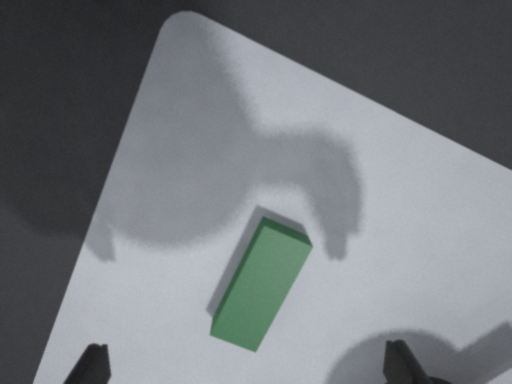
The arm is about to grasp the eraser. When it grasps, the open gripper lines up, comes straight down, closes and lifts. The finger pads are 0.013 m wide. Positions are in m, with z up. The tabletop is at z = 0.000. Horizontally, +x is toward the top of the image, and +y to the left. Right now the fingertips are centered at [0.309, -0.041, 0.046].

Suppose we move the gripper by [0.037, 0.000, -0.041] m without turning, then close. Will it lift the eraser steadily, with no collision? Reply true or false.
false
